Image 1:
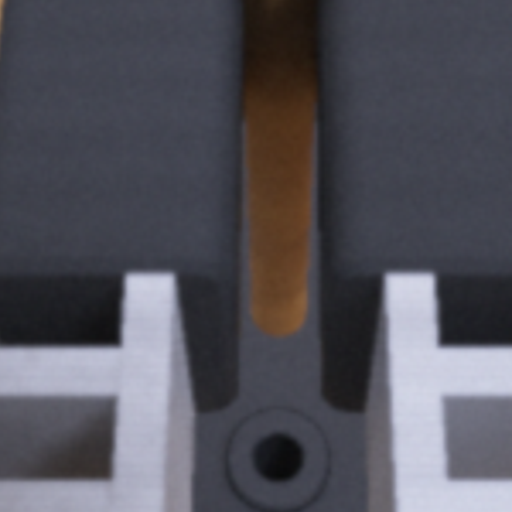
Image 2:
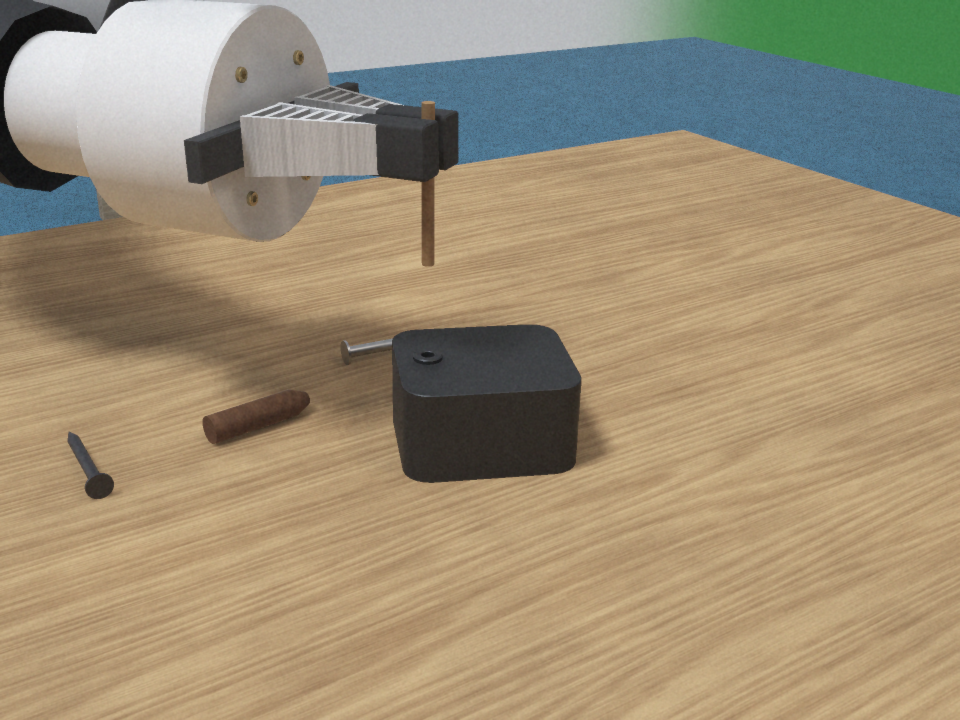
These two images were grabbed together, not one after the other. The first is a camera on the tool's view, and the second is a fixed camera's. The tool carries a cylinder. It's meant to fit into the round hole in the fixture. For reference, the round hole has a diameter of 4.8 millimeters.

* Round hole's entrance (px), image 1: (278, 456)
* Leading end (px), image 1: (278, 310)
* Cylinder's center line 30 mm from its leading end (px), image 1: (279, 102)
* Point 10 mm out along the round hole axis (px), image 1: (278, 419)
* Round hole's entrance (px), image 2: (427, 354)
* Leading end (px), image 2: (428, 264)
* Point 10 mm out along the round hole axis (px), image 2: (427, 328)
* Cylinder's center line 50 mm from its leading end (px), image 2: (428, 116)
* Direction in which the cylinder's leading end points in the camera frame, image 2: [-0.02, 0.90, 0.44]
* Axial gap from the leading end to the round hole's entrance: 33.7 mm
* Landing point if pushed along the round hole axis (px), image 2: (427, 354)
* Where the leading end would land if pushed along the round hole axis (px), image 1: (279, 456)
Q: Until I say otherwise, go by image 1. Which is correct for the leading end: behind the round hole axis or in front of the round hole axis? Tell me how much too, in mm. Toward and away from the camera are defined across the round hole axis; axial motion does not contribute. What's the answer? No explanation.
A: 0.0 mm
